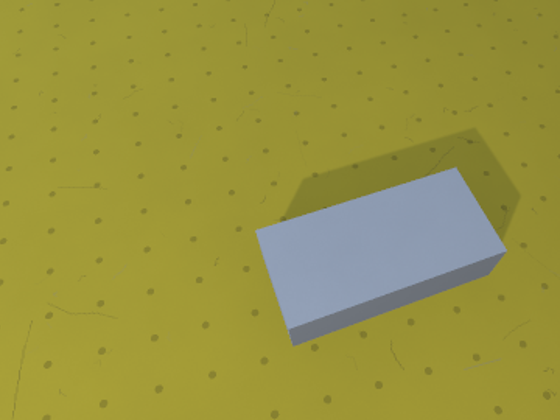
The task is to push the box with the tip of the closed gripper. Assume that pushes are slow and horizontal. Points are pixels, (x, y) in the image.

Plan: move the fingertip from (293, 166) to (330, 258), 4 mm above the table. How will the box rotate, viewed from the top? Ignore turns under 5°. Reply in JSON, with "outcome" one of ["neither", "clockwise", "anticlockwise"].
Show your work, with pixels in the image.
In the image, it goes mostly down.
The center of mass is at (377, 253). Projected to the push's height, it's at (375, 261).
The push's line passes left of the center of mass.
Pushing down, left of the center of mass, turns it counterclockwise.
Answer: {"outcome": "anticlockwise"}
